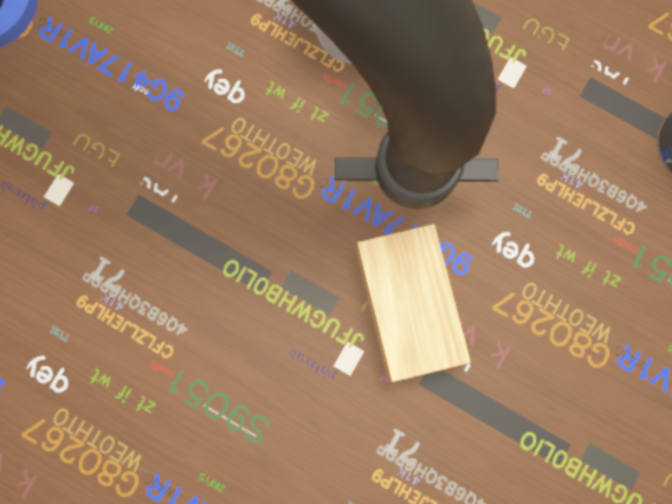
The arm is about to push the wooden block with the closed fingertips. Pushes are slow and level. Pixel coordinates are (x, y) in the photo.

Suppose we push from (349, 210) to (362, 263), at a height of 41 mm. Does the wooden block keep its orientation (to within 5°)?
No.
